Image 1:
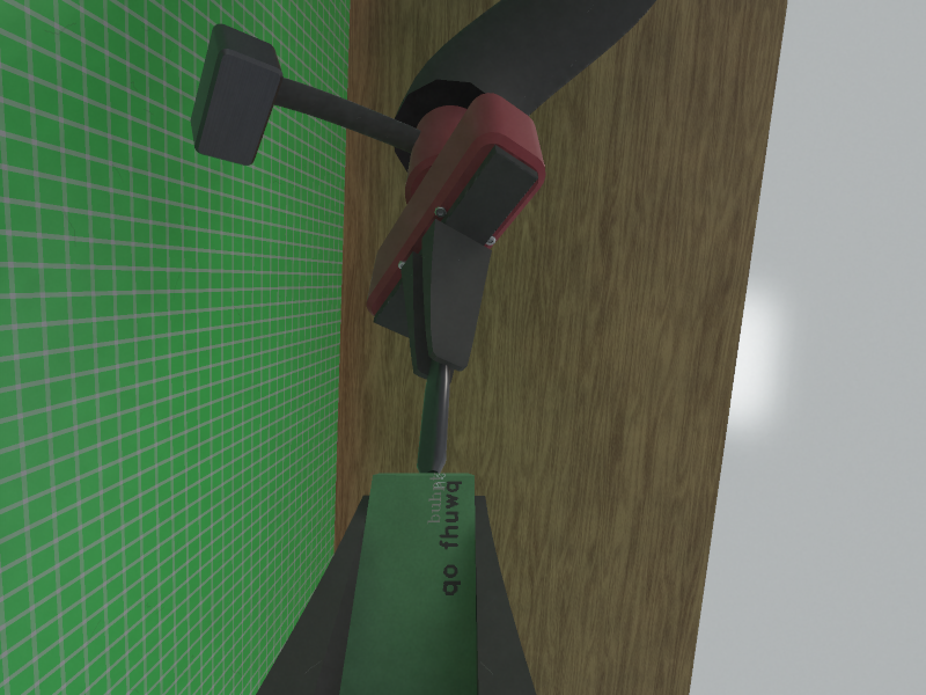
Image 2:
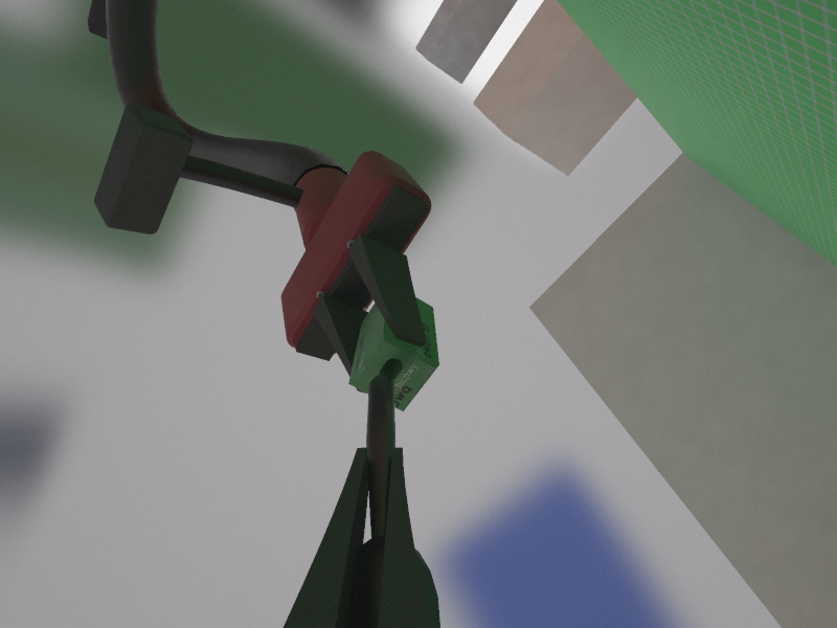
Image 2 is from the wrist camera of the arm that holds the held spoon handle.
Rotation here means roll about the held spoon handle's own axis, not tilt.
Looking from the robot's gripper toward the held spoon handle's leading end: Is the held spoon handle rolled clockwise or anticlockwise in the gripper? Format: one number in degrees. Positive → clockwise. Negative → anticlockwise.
-13.5
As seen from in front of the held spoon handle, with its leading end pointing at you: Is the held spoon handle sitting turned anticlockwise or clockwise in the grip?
Clockwise
